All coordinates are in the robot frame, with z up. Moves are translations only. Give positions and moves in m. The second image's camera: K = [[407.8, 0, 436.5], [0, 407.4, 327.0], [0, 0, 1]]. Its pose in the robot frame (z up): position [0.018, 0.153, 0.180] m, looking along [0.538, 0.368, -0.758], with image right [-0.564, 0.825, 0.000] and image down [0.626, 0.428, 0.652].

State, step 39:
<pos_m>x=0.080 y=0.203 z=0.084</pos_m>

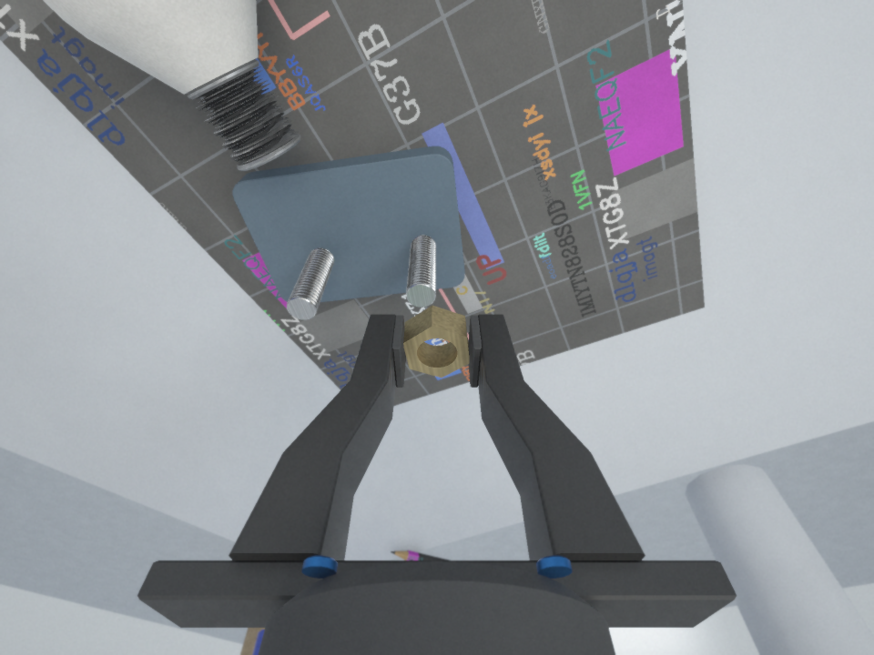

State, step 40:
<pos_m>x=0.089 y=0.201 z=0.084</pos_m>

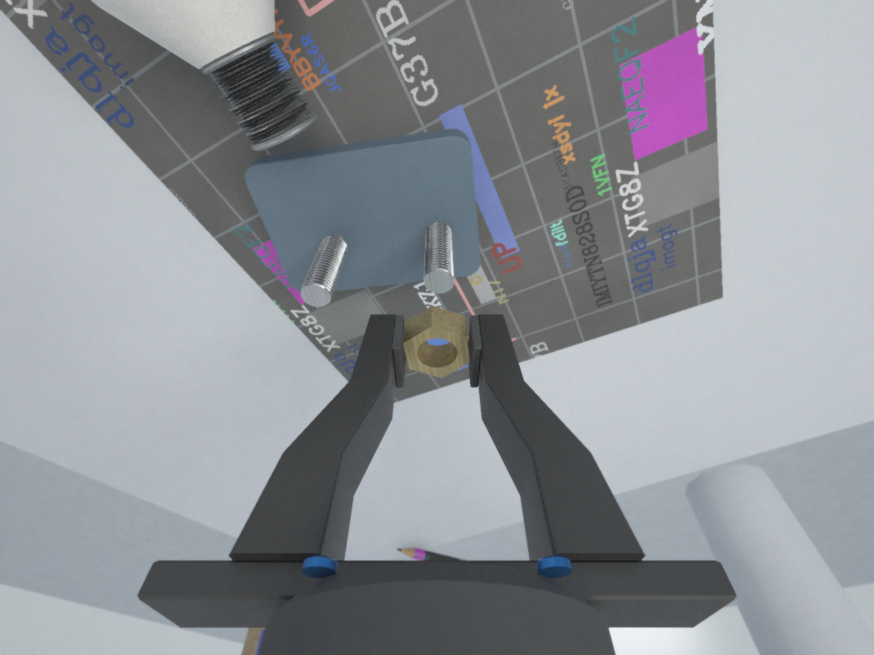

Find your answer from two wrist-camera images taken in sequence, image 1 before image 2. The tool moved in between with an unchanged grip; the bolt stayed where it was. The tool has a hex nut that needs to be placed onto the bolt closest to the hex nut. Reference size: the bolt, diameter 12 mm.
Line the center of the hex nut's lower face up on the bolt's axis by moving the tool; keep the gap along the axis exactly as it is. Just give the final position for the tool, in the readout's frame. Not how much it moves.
x=0.089 y=0.202 z=0.084
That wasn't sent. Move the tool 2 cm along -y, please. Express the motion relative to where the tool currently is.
x=0.000 y=-0.020 z=0.000
